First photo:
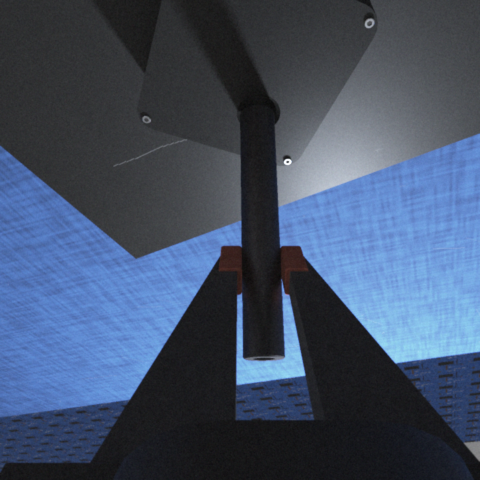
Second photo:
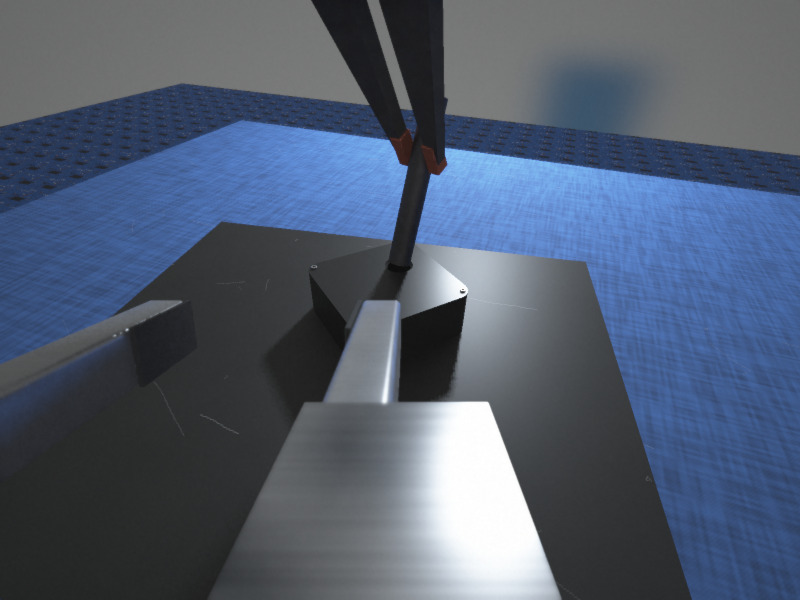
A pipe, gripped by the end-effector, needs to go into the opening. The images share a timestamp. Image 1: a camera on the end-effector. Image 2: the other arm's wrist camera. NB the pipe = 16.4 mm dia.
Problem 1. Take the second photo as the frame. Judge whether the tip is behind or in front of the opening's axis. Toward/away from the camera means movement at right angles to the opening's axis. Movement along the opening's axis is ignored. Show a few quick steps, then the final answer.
The second photo: tip at [399, 262], opening at [398, 264]
The first photo: tip at [257, 115], opening at [258, 113]
Let g be the gap along the axis, d the offset away from the second photo's camera, and s the offset to the right in the second photo
s ≈ 0.1 mm
In the second photo it looks 1.7 mm out along the axis: 0.85 g + 0.53 d = 1.7
In the first photo it looks -0.7 mm across the axis (right is positive): 0.57 d - 0.82 s = -0.7
Solving: g = 2.7 mm, d = -1.1 mm
Answer: In front
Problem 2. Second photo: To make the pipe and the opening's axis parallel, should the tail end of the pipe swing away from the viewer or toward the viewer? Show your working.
If it were straight, the pipe would be seen about 58° from end-on
It's seen about 73° from end-on
Its tail end leans 73 - 58 = 15° away from the viewer, so its tip points toward the viewer
Answer: Toward
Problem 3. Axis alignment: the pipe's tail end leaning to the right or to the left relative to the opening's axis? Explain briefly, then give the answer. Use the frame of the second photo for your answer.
Tip at [399, 262]
50 mm back along its center line: [414, 194]
If it were straight, that would be at [400, 198]
The difference has a component of 13.8 px to the right
At about 1.47 px/mm, that's 13.8 / 1.47 = 9.4 mm
Its tail end leans asin(9.4 / 50) = 11° that way, so its tip points to the left
Answer: Right
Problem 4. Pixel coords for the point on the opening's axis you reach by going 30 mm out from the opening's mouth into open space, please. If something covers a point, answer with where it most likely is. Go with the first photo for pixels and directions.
[260, 154]
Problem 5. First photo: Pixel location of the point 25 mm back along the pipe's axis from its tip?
[258, 161]
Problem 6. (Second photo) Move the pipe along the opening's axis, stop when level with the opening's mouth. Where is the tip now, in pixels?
[399, 265]
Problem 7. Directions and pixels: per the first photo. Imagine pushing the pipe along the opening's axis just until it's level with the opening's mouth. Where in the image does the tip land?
[257, 112]
